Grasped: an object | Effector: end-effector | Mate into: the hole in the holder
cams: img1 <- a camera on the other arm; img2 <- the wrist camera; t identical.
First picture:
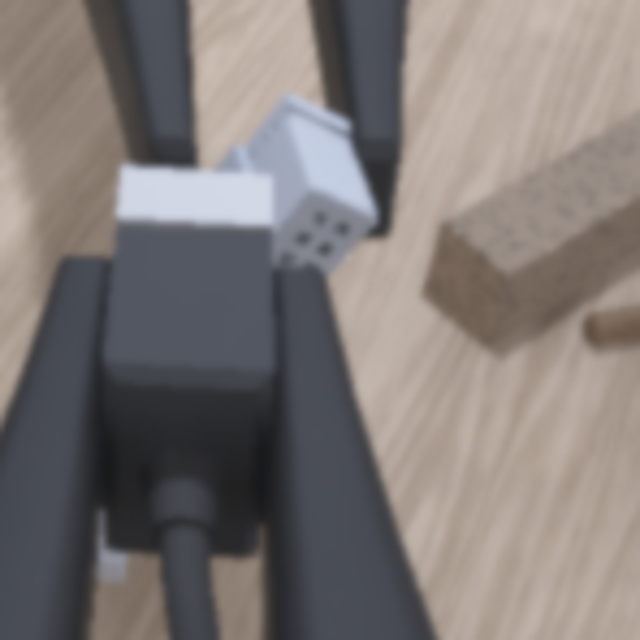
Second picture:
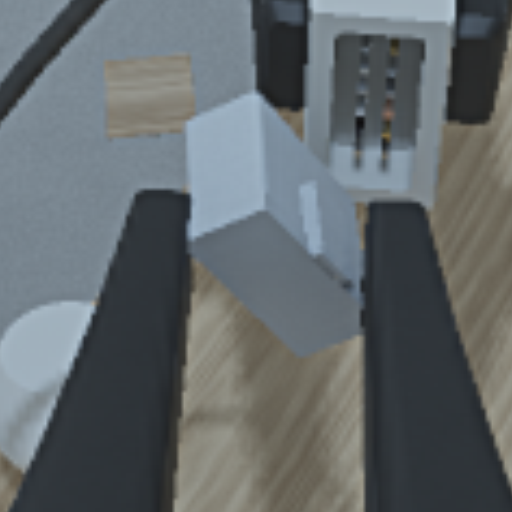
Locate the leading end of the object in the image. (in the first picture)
(290,273)
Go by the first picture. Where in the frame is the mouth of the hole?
(192,267)
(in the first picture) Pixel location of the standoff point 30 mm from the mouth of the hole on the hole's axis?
(202,63)
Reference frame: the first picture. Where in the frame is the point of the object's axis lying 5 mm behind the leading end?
(280,240)
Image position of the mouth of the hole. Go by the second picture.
(374,114)
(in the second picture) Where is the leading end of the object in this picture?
(271,162)
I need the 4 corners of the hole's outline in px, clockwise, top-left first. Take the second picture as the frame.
(335,31), (426,38), (411,191), (325,185)
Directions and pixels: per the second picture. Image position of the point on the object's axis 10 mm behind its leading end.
(280,247)
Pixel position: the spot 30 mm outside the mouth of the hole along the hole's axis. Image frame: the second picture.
(355,363)
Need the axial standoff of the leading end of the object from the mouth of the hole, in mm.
3.6
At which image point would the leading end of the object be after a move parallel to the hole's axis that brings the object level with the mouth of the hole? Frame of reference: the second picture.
(275,136)
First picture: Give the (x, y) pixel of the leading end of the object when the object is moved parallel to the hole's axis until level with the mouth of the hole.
(290,301)
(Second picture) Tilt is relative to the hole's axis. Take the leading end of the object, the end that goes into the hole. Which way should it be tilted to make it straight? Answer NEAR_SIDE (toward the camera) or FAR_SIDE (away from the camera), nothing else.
FAR_SIDE
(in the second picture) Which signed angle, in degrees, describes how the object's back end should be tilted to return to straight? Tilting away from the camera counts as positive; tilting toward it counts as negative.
-4.9°
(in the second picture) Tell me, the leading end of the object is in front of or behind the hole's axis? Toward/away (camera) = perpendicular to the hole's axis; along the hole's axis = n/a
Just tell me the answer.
behind
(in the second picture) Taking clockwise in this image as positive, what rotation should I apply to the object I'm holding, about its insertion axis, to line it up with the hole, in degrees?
+31.7°
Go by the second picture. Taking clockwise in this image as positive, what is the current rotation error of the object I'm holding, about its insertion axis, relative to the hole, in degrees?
-31.7°
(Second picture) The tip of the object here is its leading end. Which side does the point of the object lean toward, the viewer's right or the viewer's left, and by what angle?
The viewer's left, 9.7°
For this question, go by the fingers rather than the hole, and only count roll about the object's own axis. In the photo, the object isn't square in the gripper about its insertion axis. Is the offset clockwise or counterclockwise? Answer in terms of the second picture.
Counterclockwise
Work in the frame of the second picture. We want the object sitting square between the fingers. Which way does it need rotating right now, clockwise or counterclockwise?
It needs rotating clockwise, by 31.6°.
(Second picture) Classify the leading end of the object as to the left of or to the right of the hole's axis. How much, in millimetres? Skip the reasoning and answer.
8.6 mm left
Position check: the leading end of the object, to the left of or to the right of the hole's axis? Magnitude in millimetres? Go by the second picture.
8.6 mm left
